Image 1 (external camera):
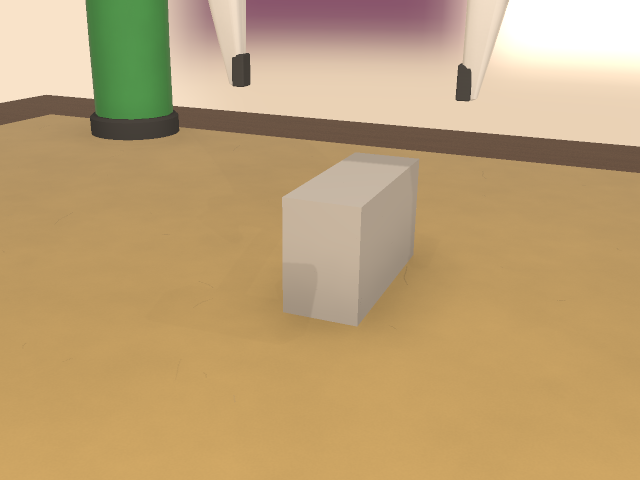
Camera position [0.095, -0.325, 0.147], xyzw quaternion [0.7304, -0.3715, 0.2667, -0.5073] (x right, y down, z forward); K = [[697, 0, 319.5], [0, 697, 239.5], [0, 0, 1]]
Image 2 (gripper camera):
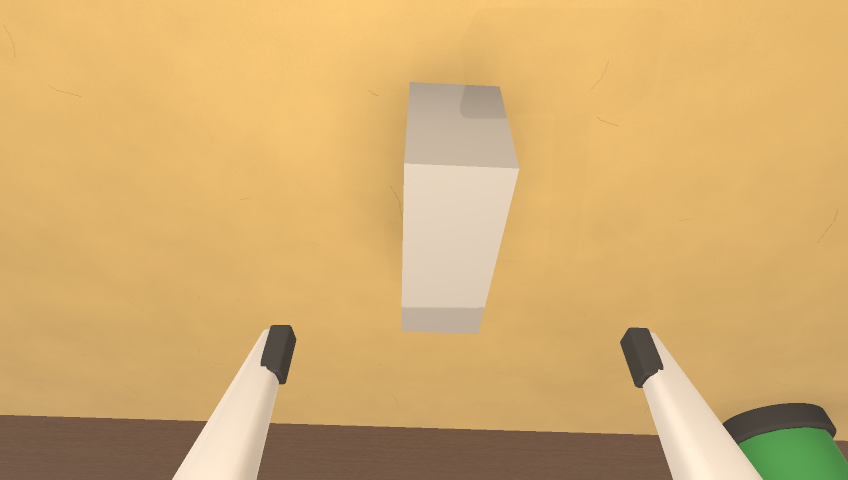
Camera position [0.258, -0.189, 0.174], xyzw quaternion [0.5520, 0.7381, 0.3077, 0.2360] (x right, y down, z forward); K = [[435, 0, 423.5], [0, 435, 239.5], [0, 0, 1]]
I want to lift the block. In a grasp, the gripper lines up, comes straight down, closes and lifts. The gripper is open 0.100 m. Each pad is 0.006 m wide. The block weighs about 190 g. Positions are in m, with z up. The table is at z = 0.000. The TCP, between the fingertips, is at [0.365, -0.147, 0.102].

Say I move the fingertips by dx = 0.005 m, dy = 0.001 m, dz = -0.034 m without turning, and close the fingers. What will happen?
The fingers miss it, and close on air.

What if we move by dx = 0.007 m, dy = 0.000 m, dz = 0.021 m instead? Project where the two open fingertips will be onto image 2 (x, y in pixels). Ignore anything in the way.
[276, 408] and [630, 411]

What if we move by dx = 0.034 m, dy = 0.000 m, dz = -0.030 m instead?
[304, 312] and [550, 314]

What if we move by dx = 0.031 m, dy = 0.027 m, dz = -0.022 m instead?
[370, 335] and [619, 337]

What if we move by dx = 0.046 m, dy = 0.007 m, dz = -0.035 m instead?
[320, 321] and [550, 323]

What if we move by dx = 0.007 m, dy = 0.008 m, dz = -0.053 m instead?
[341, 231] and [589, 232]

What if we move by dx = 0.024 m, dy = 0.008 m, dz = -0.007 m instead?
[317, 354] and [597, 356]

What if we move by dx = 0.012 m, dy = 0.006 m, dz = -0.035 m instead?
[329, 271] and [590, 273]
